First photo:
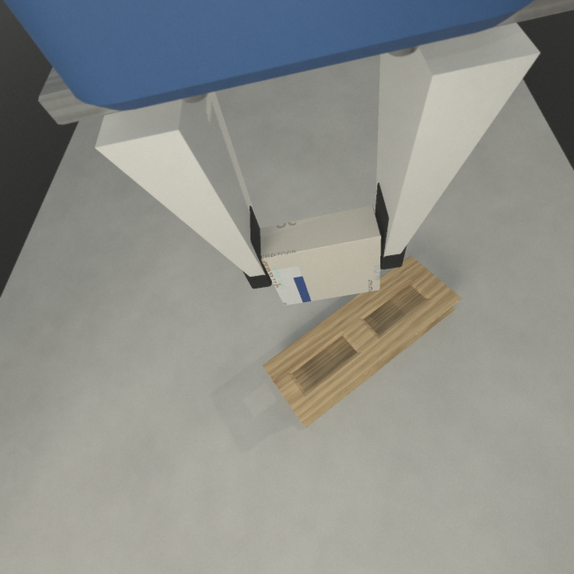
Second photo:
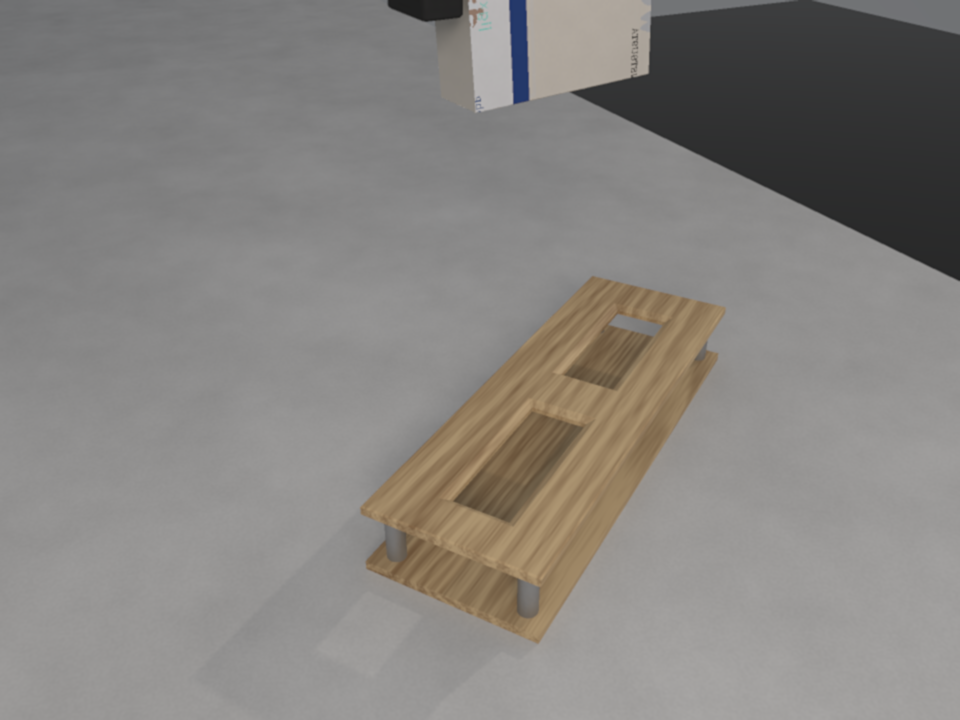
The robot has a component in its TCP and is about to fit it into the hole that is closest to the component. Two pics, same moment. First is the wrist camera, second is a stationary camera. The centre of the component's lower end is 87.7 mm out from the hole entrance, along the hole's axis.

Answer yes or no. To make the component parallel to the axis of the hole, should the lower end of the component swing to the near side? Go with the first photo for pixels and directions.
No

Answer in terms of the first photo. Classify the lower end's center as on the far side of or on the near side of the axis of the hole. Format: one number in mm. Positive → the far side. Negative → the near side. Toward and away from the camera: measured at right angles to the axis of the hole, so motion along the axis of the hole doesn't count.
9.1

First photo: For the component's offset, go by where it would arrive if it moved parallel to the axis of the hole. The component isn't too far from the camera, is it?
Yes, it is.

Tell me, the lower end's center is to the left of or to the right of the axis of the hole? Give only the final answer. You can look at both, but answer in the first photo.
Right

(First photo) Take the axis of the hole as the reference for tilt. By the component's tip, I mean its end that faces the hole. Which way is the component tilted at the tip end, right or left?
Right

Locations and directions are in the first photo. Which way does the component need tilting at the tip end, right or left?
Left

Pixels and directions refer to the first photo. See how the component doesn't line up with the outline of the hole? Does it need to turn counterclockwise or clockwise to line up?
counterclockwise

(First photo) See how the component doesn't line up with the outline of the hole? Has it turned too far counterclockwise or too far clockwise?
clockwise
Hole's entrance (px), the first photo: [324, 362]
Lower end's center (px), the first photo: [328, 284]
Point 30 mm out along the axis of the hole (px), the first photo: [320, 347]
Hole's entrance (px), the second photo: [522, 455]
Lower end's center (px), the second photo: [546, 85]
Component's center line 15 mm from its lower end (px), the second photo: [544, 10]
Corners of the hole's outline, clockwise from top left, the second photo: [532, 403], [586, 420], [509, 518], [449, 496]
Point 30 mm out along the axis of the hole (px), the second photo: [524, 353]
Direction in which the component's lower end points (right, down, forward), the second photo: [0.07, 0.85, 0.53]
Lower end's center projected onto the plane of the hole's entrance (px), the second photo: [534, 424]
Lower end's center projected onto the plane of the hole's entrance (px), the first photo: [337, 346]

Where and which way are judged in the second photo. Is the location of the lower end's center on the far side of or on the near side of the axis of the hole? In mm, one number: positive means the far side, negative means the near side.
13.4
